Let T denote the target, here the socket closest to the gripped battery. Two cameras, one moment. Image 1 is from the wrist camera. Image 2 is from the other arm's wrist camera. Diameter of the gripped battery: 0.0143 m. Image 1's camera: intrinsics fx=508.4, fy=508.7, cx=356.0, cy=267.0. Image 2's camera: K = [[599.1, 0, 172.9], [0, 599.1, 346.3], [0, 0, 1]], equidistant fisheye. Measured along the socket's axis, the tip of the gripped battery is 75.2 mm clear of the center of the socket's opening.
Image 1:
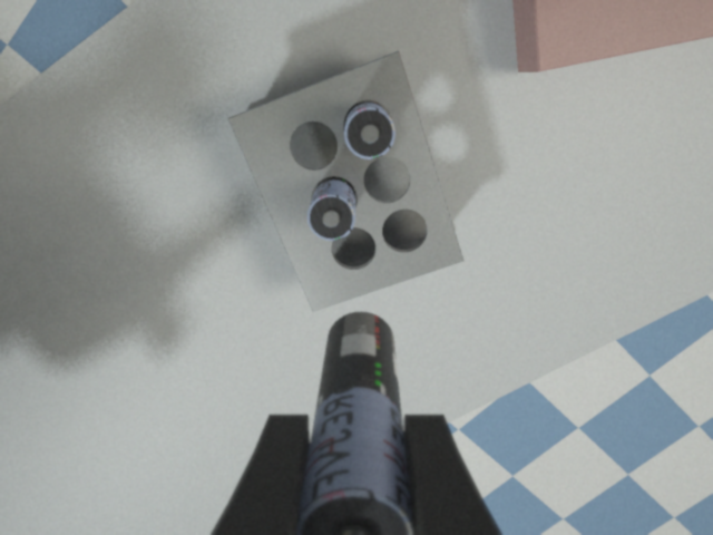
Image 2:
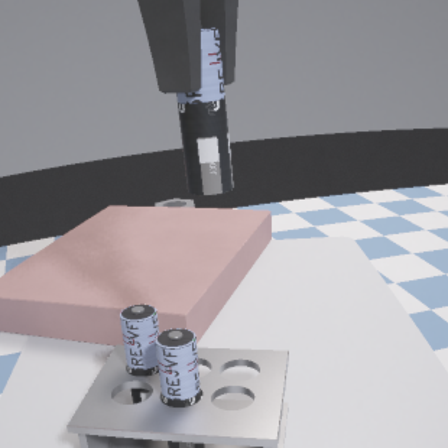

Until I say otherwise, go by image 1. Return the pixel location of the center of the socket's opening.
(353, 248)
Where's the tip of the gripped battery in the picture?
(360, 341)
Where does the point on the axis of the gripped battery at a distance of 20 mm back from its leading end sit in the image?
(359, 395)
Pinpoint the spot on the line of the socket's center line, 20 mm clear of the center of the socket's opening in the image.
(353, 269)
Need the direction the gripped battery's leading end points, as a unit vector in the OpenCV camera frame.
[0.02, -0.34, 0.94]
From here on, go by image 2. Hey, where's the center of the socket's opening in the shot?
(232, 397)
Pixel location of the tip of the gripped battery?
(210, 189)
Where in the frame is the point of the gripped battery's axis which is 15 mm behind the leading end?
(205, 143)
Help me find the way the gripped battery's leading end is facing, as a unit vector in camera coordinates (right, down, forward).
[0.12, 0.86, 0.50]
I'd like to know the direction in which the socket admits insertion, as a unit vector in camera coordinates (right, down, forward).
[0.09, 0.87, 0.49]
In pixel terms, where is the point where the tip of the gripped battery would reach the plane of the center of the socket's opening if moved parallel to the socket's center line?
(223, 391)
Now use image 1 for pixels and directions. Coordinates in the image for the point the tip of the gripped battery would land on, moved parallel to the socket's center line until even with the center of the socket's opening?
(359, 236)
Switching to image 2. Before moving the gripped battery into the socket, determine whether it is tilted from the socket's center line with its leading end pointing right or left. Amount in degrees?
1° right
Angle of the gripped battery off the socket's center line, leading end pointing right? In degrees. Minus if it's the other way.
+1
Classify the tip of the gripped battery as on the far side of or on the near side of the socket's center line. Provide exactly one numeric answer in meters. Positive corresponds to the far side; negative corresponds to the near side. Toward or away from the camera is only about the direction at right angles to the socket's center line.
+0.004
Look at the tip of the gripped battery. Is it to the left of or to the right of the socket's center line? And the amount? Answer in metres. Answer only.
0.003 m left
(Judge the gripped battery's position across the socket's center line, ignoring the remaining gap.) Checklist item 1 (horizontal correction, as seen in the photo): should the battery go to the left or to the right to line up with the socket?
Right
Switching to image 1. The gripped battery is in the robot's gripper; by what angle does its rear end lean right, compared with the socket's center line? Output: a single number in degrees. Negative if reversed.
-1
